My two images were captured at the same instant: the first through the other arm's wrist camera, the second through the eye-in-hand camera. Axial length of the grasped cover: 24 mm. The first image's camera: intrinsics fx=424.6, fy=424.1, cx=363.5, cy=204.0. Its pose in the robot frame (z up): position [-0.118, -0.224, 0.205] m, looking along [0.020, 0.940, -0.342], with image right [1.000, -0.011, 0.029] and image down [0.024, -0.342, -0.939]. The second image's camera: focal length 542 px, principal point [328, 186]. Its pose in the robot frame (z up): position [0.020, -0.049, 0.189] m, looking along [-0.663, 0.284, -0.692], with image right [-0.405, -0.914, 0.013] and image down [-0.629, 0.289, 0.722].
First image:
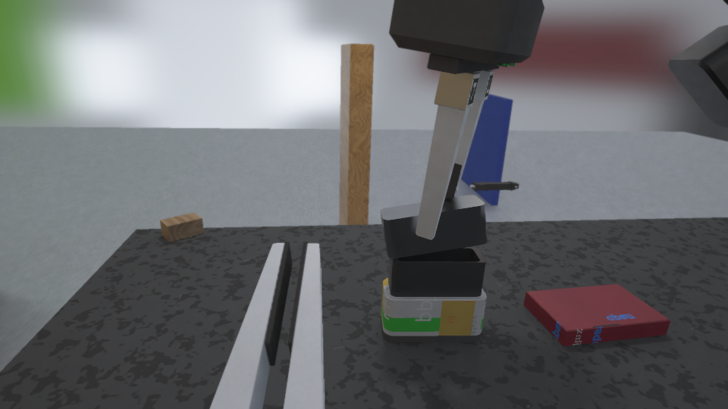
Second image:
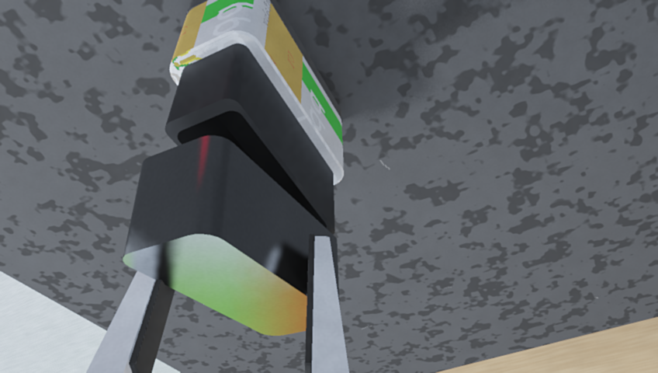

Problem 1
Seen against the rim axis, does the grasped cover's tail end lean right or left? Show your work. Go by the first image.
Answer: Leading end at [434, 244]
10 mm back along its center line: [433, 229]
If it were straight, that would be at [436, 229]
The difference has a component of 3.0 px left
At about 1.69 px/mm, that's 3.0 / 1.69 = 1.8 mm
Its tail end leans asin(1.8 / 10) = 10° that way, so its leading end points right
=> left
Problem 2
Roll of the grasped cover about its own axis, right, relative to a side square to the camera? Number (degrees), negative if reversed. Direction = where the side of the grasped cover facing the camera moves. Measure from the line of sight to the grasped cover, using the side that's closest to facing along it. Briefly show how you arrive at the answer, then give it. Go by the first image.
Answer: Across its leading end, its midline runs from [386, 252] to [482, 236]
Square to the camera, that would run from [386, 248] to [485, 240]
So it's rolled about 11° right
=> 11
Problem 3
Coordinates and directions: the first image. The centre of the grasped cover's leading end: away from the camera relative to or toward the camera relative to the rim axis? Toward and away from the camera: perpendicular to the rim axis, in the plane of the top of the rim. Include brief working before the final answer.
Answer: The first image: leading end at [434, 244], rim at [436, 254]
The second image: leading end at [251, 207], rim at [258, 186]
Let g be the gap along the axis, d the offset away from the first image's camera, and s the offset to the right in the first image
s ≈ -1.8 mm
In the first image it looks 6.0 mm out along the axis: 0.9 g + 0.44 d = 6.0
In the second image it looks -1.3 mm across the axis (right is positive): -0.93 d - 0.37 s = -1.3
Solving: g = 5.6 mm, d = 2.1 mm
=> away
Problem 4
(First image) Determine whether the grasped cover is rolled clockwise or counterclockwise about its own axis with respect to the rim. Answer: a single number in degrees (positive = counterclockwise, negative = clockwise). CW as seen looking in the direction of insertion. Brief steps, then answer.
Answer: Across its leading end, its midline runs from [386, 252] to [482, 236]
Matched to the rim, that would run from [386, 251] to [483, 237]
So it's rolled about 1° counterclockwise
=> 1
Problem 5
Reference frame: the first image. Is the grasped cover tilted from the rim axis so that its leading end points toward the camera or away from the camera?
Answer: toward
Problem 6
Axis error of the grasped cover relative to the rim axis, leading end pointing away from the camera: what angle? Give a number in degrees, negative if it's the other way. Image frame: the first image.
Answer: -2
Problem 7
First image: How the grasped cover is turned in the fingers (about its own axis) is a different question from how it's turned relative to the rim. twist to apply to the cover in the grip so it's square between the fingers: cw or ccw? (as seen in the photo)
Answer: cw
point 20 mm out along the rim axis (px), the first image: [439, 224]
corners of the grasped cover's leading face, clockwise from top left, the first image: [384, 244], [476, 230], [489, 243], [389, 259]
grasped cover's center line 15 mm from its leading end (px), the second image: [247, 259]
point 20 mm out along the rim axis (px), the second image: [252, 246]
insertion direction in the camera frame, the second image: [-0.01, -0.72, 0.69]
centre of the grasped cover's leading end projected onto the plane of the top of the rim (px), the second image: [253, 191]
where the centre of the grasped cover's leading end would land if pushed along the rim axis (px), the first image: [434, 252]
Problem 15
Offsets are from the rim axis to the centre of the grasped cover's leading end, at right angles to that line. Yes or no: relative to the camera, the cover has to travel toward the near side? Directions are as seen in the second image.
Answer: Yes
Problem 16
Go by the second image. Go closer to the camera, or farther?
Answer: Closer.
